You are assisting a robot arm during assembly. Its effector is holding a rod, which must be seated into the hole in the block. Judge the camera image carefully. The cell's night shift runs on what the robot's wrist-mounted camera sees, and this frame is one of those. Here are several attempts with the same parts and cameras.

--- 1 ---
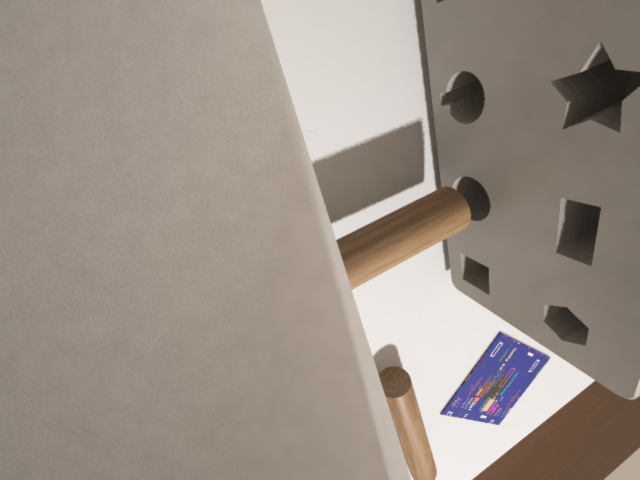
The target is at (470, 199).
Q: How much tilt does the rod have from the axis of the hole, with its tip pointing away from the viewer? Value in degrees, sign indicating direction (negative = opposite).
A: 1
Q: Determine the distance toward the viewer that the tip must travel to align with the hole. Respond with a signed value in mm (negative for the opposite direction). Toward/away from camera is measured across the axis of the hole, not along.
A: 2.1
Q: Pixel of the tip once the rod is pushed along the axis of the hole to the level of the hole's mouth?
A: (467, 200)
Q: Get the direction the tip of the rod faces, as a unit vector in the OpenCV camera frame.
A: [0.87, -0.43, 0.22]

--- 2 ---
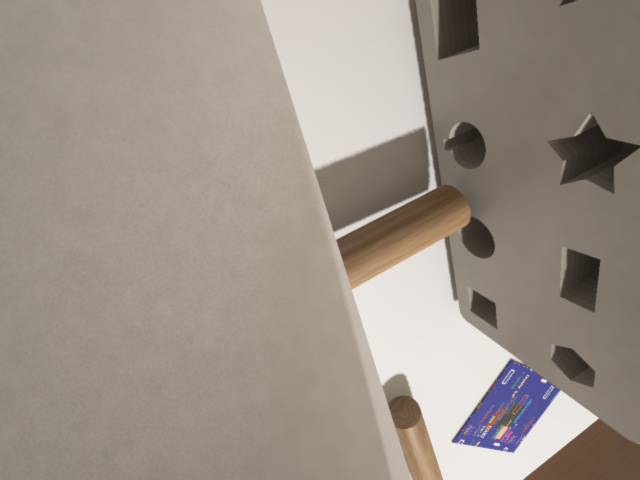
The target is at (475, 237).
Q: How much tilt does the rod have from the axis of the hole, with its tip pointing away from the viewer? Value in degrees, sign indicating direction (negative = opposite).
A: 1
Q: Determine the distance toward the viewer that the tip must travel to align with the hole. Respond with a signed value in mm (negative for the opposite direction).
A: -5.2
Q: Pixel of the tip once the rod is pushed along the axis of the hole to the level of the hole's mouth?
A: (462, 201)
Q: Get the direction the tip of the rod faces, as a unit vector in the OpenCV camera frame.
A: [0.87, -0.44, 0.22]

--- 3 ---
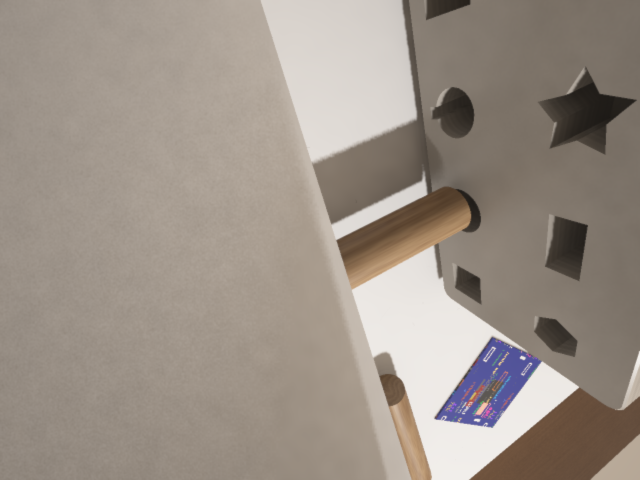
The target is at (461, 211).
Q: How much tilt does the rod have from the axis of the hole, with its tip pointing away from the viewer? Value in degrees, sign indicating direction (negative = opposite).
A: 0
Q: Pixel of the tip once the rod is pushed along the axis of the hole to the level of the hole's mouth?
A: (458, 204)
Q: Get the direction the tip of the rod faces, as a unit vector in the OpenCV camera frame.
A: [0.87, -0.43, 0.22]

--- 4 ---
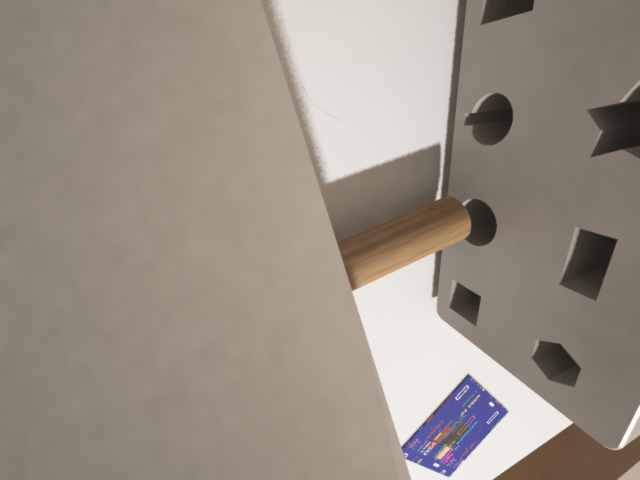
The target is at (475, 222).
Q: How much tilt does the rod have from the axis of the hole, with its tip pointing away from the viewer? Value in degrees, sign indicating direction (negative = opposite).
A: -5
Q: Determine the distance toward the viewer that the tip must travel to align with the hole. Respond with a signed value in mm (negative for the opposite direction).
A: 5.1
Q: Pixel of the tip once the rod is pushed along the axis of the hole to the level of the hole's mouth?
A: (463, 215)
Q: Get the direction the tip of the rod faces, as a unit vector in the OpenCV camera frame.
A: [0.89, -0.37, 0.26]

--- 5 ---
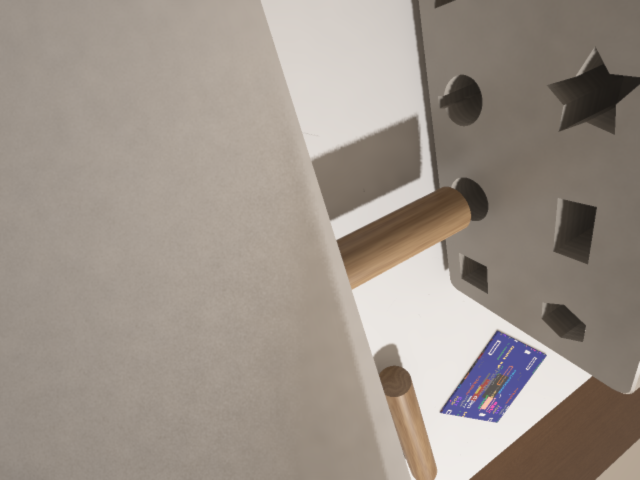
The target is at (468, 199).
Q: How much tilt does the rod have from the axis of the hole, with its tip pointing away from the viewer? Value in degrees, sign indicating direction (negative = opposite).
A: 0
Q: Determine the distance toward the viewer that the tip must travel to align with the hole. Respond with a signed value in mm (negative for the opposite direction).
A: 0.0
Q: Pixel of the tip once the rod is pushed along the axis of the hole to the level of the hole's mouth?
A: (468, 199)
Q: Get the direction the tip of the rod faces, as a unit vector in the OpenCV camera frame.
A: [0.87, -0.43, 0.22]

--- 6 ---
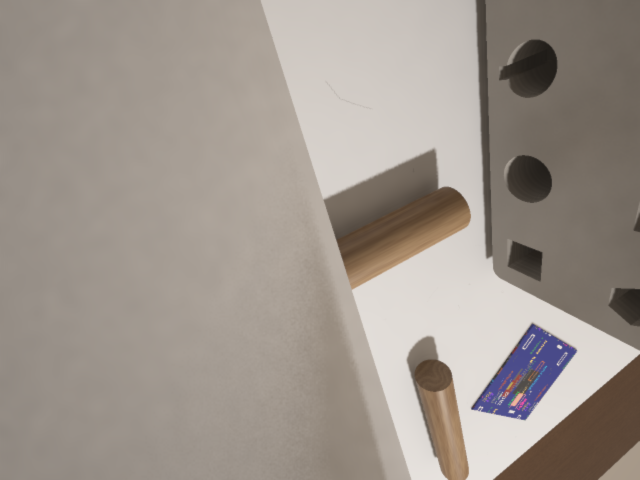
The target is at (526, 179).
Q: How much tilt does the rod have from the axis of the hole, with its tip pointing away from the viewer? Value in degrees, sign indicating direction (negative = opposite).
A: 0
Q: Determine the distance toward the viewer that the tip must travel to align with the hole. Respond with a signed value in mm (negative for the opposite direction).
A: 12.1
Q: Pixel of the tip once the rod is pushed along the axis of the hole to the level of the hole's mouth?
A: (499, 183)
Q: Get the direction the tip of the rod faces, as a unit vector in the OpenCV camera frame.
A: [0.87, -0.43, 0.22]
